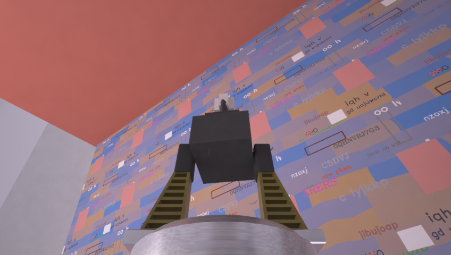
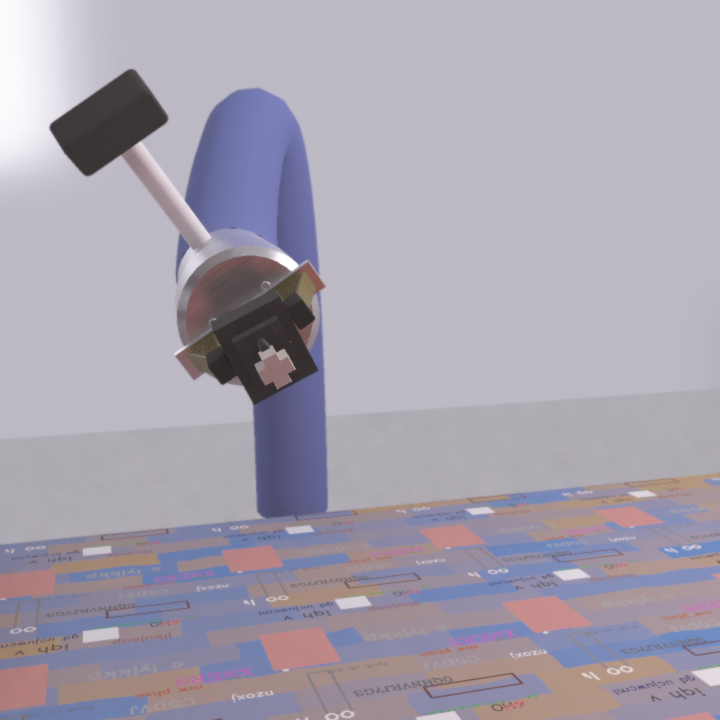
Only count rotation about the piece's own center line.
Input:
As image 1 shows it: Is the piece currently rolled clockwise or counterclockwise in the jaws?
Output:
counterclockwise
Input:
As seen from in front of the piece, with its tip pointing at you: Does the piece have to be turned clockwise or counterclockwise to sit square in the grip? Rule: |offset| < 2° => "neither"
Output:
counterclockwise
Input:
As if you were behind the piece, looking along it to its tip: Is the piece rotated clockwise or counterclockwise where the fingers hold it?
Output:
counterclockwise
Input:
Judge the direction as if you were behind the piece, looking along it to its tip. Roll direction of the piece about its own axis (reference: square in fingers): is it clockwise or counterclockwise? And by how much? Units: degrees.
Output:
counterclockwise, 8°
